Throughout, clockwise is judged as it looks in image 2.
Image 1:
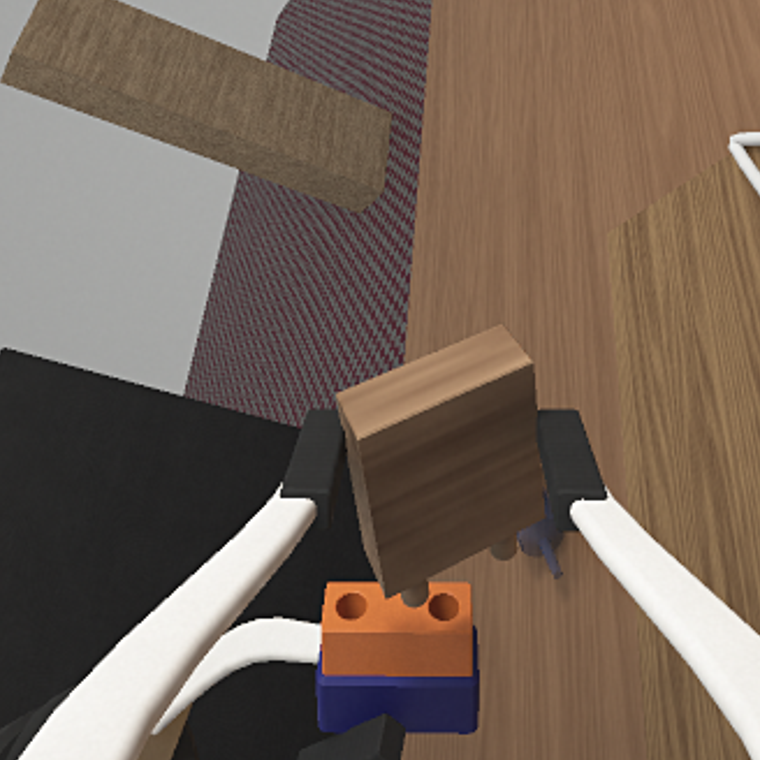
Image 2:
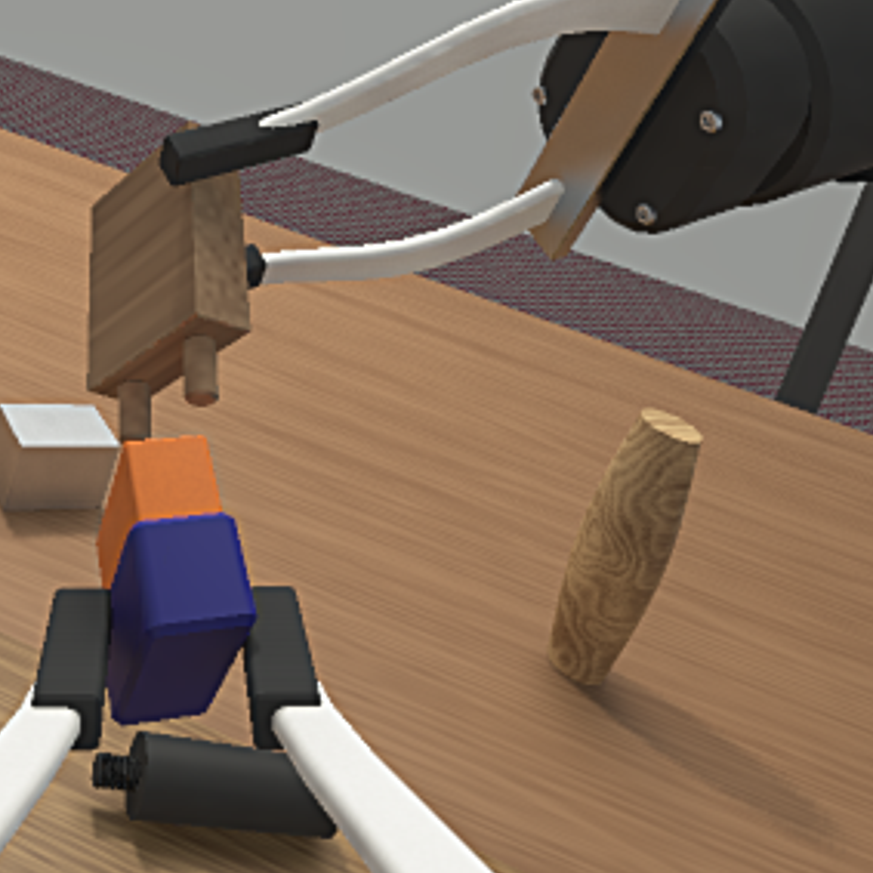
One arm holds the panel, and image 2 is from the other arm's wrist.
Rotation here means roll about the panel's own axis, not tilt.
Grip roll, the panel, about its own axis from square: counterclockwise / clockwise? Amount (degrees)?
clockwise, 25.3°
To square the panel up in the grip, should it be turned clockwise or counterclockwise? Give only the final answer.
counterclockwise
